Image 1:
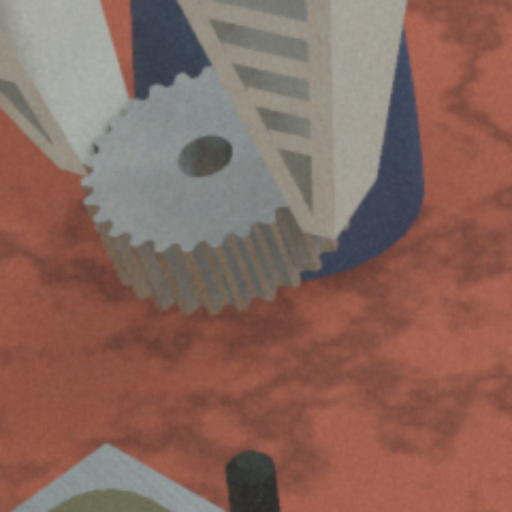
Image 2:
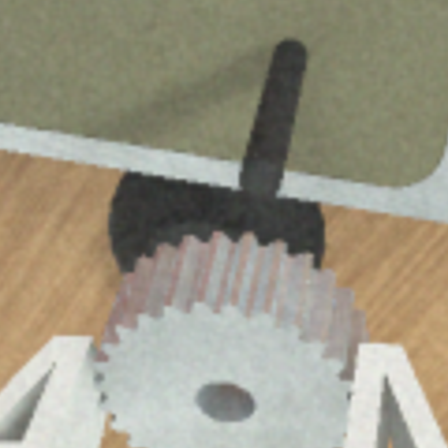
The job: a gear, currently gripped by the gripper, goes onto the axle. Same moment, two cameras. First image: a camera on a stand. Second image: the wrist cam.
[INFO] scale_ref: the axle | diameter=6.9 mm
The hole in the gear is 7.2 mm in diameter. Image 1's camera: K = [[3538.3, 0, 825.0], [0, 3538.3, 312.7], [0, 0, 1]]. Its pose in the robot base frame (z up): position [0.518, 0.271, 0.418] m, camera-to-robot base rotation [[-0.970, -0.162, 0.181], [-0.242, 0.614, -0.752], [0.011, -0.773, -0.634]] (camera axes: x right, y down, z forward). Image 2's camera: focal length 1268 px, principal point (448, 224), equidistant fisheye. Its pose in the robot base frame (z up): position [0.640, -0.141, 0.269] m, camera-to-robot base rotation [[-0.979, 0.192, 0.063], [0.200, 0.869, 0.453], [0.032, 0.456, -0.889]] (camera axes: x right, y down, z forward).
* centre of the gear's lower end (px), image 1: (230, 219)
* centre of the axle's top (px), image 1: (248, 459)
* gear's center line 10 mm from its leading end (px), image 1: (209, 167)
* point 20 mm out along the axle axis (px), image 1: (235, 347)
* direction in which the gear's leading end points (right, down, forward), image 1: [0.14, 0.65, 0.75]
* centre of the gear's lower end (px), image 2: (240, 330)
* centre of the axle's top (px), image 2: (259, 184)
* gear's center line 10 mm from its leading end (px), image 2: (228, 389)
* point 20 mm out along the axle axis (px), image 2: (244, 245)
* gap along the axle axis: 42.5 mm
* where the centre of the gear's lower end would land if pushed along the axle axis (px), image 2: (271, 184)
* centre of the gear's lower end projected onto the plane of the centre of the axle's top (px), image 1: (260, 463)
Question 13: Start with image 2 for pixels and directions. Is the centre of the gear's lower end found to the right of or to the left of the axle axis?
right
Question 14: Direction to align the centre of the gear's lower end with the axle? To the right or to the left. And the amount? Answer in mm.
1.9 mm left
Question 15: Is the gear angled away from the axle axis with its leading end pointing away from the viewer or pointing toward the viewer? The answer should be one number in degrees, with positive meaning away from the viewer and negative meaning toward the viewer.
-13.2
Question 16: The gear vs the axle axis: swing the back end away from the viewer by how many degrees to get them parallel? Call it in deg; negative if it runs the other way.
-13.2
